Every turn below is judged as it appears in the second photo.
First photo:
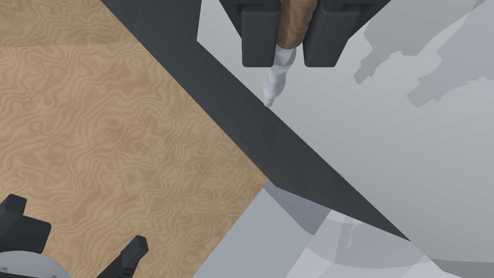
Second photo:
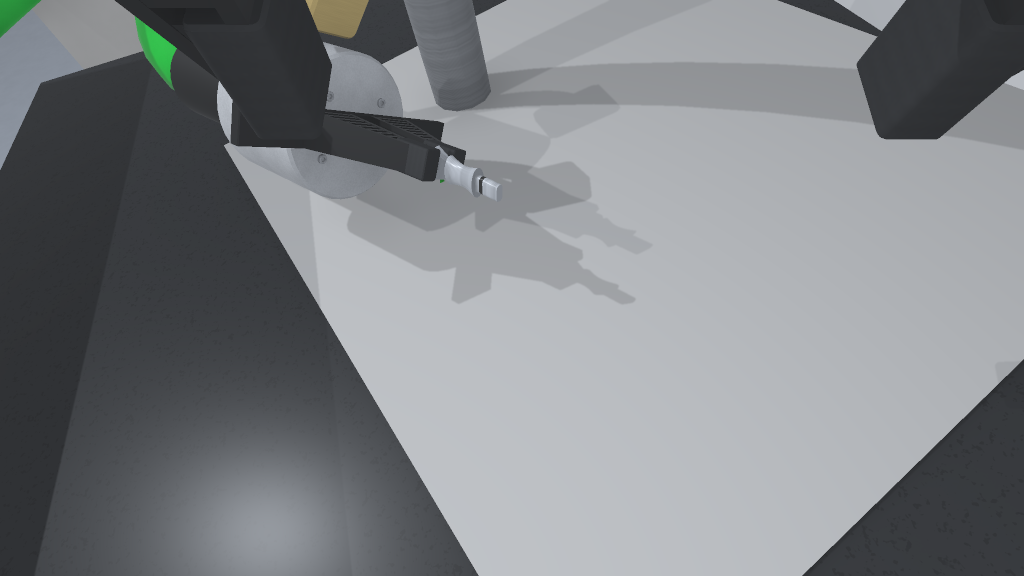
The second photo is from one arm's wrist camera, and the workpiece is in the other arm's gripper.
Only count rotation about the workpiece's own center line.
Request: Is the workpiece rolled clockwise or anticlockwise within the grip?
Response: anticlockwise
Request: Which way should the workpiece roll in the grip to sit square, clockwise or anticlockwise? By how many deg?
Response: 22° clockwise
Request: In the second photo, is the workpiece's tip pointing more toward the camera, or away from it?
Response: toward
